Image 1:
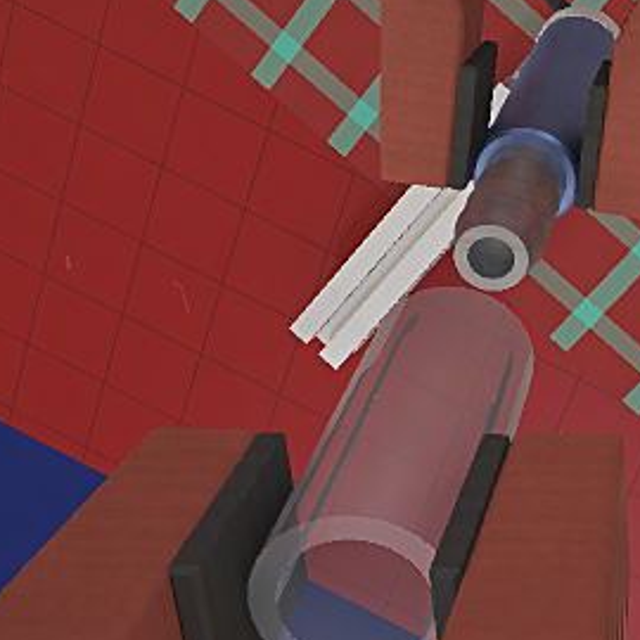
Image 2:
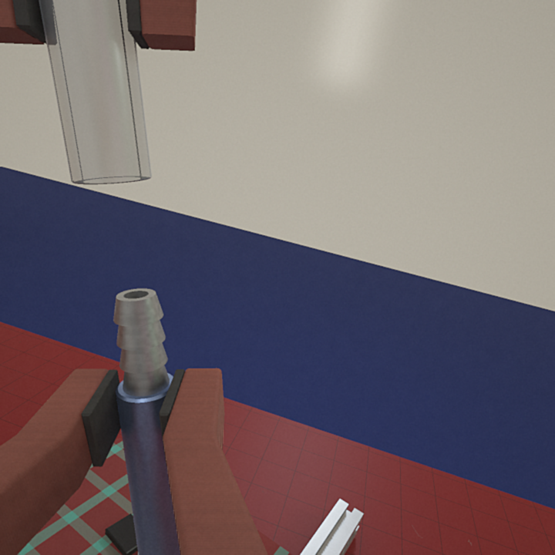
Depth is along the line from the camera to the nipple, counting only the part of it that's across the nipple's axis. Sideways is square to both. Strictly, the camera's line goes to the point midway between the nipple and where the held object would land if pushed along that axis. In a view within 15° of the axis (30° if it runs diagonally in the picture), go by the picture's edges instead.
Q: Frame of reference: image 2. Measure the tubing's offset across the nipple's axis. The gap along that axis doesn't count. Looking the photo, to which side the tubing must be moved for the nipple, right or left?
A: Right
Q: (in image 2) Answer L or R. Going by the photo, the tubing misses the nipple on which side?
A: L
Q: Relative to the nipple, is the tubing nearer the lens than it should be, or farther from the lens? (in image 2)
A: Nearer
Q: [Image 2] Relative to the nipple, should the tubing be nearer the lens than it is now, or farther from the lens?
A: Farther
